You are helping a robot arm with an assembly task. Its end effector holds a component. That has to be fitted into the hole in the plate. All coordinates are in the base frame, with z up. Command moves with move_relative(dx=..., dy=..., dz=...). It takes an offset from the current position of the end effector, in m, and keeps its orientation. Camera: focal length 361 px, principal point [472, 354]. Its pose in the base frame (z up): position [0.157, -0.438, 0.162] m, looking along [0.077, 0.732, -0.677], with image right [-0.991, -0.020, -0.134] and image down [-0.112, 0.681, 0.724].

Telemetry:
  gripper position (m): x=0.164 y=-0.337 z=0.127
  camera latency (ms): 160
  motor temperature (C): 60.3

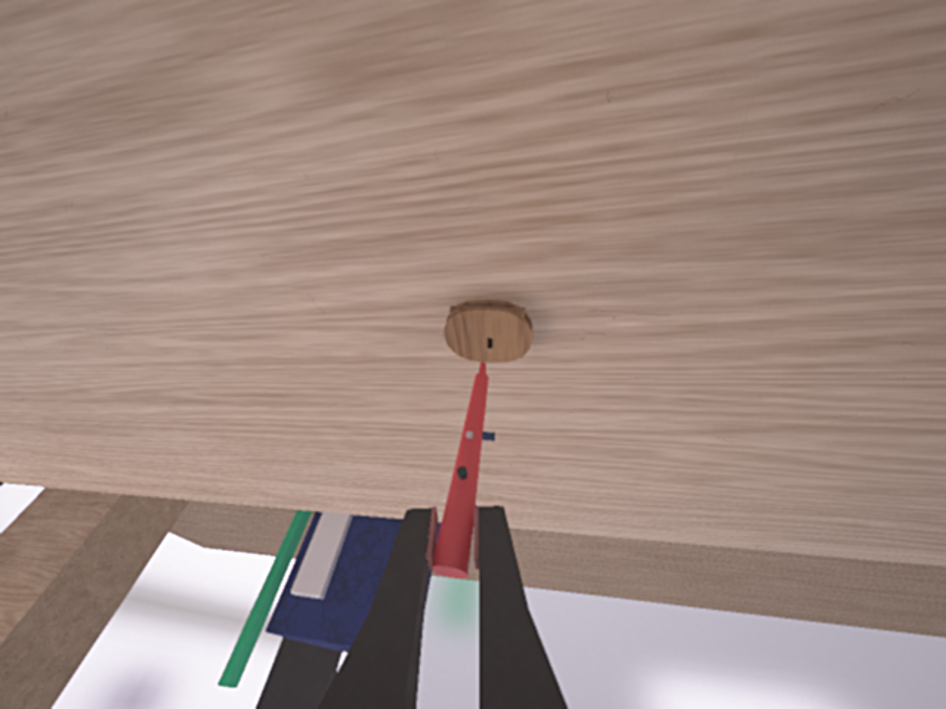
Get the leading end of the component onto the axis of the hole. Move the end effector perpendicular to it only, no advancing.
move_relative(dx=-0.001, dy=0.007, dz=0.000)
